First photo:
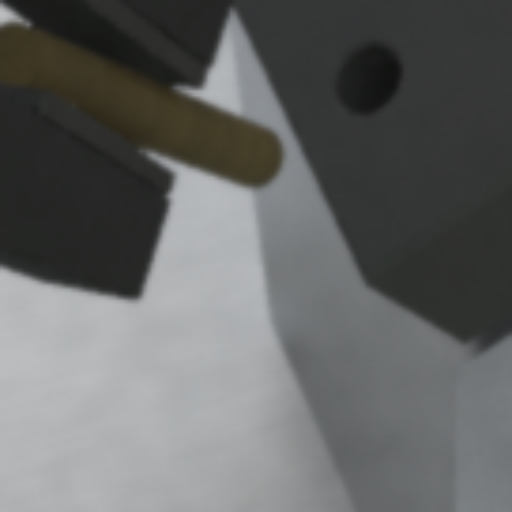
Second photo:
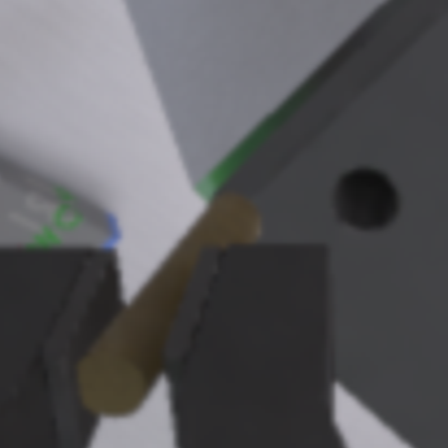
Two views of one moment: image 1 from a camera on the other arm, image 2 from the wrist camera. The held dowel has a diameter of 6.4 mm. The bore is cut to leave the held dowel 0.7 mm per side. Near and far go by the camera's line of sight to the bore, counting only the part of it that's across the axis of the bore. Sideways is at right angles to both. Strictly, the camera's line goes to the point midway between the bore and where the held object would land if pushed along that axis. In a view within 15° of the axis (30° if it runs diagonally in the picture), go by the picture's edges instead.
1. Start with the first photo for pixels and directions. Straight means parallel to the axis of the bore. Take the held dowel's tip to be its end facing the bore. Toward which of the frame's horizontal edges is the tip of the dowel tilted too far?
Toward the top edge
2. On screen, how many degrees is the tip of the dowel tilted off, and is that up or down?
6.3°, up
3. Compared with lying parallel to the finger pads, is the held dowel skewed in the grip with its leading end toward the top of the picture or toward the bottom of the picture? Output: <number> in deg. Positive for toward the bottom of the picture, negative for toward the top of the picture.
-7.7
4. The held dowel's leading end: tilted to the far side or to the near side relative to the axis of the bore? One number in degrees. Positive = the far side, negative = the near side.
+5.0
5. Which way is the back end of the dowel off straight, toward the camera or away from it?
Toward the camera, by 5.0°.
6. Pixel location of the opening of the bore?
(366, 78)
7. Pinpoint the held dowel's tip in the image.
(256, 157)
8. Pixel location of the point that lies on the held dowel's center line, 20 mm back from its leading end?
(133, 108)
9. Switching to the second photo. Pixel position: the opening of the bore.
(364, 200)
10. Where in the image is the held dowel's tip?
(233, 221)
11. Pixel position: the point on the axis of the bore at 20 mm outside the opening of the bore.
(351, 264)
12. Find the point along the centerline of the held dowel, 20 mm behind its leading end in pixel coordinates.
(174, 300)
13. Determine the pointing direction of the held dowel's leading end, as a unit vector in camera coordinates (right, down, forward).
[0.09, -0.44, 0.90]
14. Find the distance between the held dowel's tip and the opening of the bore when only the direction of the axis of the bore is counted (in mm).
11.4
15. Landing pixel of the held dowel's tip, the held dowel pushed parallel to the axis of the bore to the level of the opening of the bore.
(248, 187)
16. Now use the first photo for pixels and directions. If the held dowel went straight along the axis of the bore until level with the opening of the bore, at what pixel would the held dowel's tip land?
(316, 196)
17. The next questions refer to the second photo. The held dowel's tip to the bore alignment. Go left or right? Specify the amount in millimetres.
13.2 mm right
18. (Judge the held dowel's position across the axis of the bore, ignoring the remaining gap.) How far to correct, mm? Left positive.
-13.2 mm
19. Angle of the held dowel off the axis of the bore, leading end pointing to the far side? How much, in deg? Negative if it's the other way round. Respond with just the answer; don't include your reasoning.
-4.6
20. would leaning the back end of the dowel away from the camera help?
no
